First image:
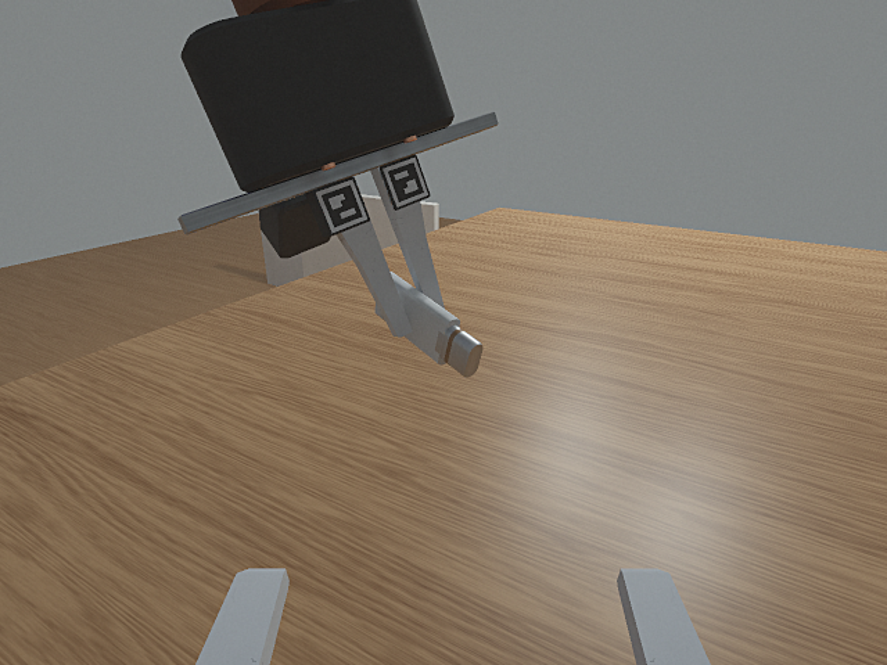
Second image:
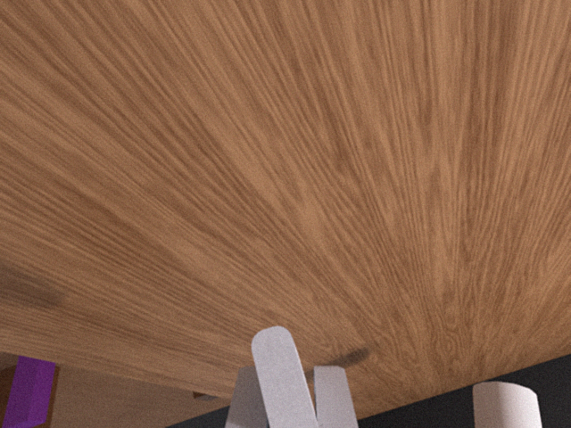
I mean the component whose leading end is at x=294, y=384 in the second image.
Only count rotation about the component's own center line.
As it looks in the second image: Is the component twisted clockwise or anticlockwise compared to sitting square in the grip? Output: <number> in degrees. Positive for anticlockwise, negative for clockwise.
+17
